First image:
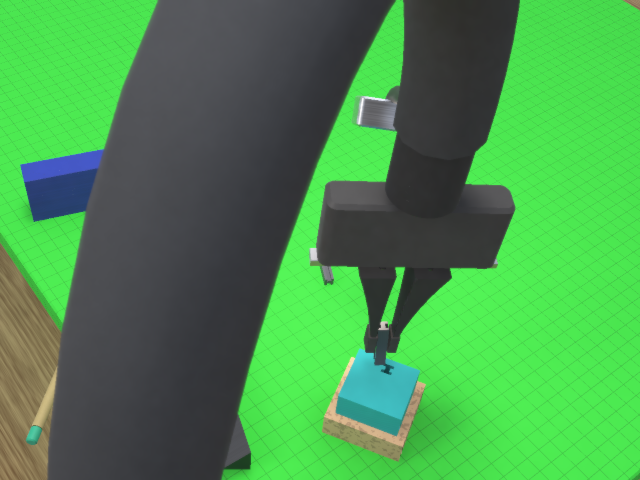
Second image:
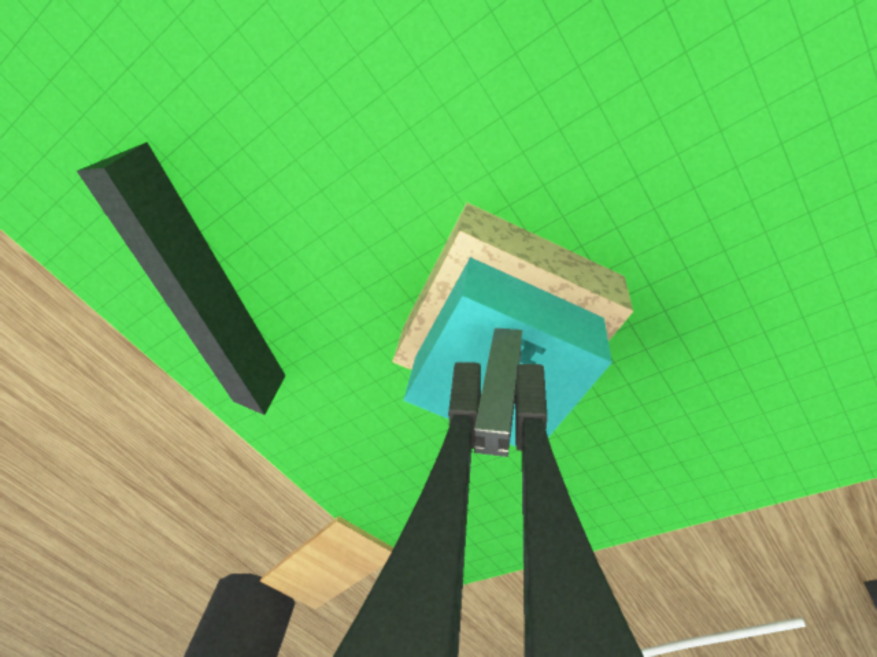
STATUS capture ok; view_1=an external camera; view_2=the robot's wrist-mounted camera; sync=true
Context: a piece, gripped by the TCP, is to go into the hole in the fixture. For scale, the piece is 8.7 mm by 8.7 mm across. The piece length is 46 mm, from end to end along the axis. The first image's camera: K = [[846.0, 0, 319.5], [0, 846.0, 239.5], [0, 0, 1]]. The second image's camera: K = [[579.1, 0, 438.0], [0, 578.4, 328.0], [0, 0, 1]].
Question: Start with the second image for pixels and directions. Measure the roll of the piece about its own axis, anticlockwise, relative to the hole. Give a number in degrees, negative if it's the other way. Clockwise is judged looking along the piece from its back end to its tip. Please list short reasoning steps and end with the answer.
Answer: Across its tip, its midline runs from [494, 338] to [521, 340]
Matched to the hole, that would run from [495, 333] to [520, 345]
So it's rolled about 26° anticlockwise
Answer: +26
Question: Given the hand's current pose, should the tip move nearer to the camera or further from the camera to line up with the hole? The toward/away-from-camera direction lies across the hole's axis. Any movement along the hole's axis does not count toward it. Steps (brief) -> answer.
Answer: The second image: tip at [508, 339], hole at [527, 353]
The first image: tip at [379, 361], hole at [387, 369]
Let g be the gap along the axis, d the offset away from the second image's camera, and s the offset to the right in the second image
s ≈ -6.3 mm
In the second image it looks -4.2 mm out along the axis: 0.62 g + 0.78 d + 0.02 s = -4.2
In the first image it looks 4.8 mm out along the axis: 0.58 g - 0.77 d + 0.26 s = 4.8
Solving: g = 2.0 mm, d = -6.8 mm
Answer: further
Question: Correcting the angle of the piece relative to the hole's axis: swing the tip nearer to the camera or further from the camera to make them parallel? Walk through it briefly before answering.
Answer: If it were straight, the piece would be seen about 37° from end-on
It's seen about 36° from end-on
Its back end leans 37 - 36 = 1° nearer to the camera, so its tip points further from the camera
Answer: nearer
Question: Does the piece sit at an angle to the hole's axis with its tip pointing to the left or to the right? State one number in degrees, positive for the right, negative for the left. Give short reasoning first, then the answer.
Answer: Tip at [508, 339]
30 mm back along its center line: [498, 402]
If it were straight, that would be at [504, 405]
The difference has a component of 6.0 px to the left
At about 3.66 px/mm, that's 6.0 / 3.66 = 1.6 mm
Its back end leans asin(1.6 / 30) = 3° that way, so its tip points to the right
Answer: +3
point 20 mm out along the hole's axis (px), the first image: [390, 354]
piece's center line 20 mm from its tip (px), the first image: [380, 346]
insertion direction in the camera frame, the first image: [-0.07, 0.68, 0.73]
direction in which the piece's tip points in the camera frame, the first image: [-0.02, 0.70, 0.71]
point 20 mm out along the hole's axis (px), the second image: [526, 395]
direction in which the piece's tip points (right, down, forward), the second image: [0.19, -0.56, 0.81]
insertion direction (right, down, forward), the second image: [0.13, -0.59, 0.80]
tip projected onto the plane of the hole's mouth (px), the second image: [508, 335]
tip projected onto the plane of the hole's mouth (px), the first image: [378, 362]
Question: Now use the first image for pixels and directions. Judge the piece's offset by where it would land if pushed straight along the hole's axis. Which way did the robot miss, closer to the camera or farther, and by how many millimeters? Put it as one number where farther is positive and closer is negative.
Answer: +4.5 mm
